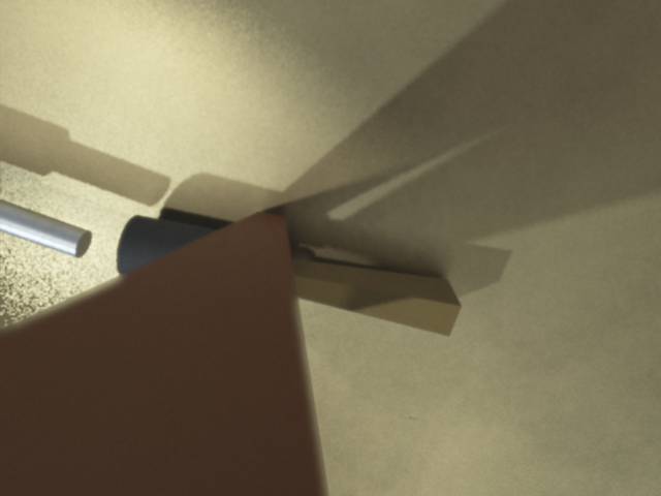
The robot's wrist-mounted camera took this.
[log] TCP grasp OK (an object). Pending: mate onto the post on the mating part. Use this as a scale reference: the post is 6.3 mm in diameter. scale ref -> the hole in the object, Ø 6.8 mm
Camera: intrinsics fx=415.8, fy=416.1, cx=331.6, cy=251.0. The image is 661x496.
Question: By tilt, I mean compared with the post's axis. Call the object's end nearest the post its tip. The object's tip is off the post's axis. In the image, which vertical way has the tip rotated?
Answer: Down

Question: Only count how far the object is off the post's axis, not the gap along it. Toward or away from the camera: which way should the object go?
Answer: Toward the camera

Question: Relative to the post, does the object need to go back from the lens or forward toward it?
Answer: Forward toward the lens, 1.9 mm.

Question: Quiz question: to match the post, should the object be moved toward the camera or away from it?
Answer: Toward it

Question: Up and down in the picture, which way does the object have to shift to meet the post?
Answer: Down

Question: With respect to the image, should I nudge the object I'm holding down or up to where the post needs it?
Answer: down

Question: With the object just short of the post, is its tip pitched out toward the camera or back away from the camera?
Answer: Back away from the camera
